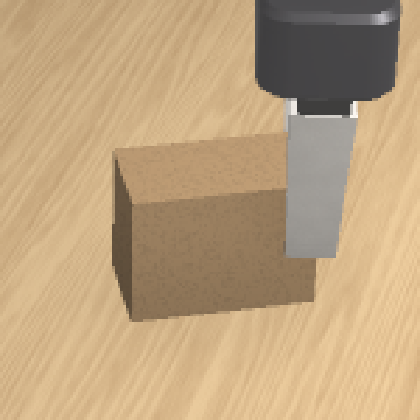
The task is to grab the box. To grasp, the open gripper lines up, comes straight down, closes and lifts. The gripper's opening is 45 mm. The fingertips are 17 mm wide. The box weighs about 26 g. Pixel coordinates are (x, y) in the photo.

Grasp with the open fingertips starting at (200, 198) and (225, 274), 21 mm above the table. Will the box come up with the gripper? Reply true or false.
true
